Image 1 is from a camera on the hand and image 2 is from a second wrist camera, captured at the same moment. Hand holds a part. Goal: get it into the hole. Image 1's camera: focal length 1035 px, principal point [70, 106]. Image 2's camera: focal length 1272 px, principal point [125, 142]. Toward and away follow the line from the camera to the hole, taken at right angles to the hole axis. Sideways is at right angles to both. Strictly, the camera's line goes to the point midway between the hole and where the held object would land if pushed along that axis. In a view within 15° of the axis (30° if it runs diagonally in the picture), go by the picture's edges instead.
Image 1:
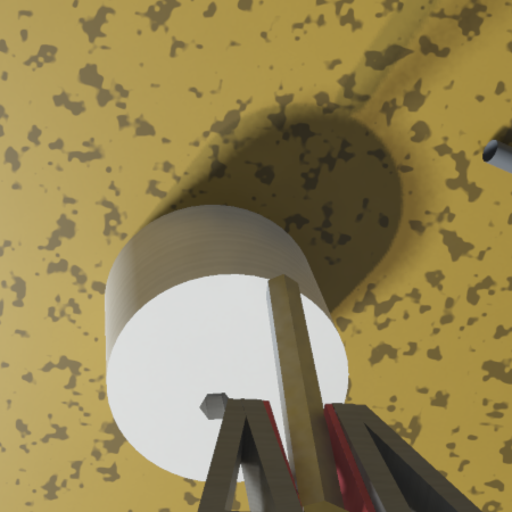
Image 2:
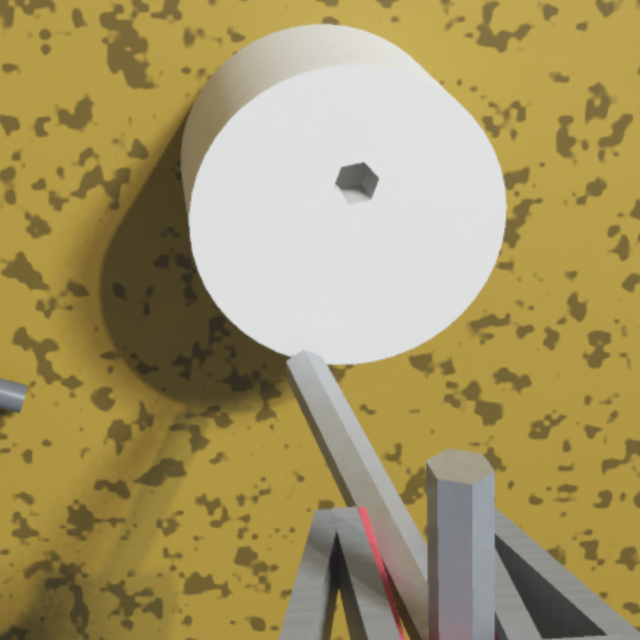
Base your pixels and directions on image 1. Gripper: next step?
Tilt the part's rear end 5° right and 3° to the far side, pivoting on its tip. Turn it 22° clockwise, as seen from its rear end. Move the part 14.5 mm left and 19.1 mm to the far side. Then push it straight in.
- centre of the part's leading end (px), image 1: [281, 288]
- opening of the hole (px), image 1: [216, 406]
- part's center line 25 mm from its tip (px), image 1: [296, 376]
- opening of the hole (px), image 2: [356, 183]
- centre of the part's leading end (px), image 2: [304, 367]
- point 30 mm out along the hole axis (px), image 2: [409, 276]
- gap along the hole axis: 2.0 mm
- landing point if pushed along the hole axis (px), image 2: [302, 360]
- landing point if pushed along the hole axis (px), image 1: [279, 282]

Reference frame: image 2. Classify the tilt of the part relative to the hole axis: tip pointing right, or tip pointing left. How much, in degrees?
left, 5°

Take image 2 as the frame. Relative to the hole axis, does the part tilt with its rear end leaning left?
no

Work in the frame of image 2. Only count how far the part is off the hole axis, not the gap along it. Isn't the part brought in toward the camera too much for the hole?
No

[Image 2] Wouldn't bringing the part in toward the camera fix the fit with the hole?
Yes
